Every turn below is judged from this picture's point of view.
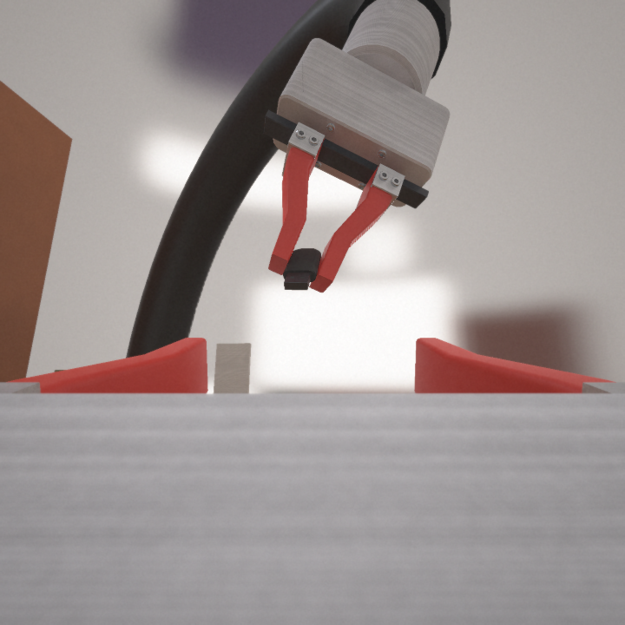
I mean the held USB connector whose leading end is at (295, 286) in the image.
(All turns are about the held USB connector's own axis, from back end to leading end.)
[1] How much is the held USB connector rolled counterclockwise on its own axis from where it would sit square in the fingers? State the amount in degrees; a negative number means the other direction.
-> 25
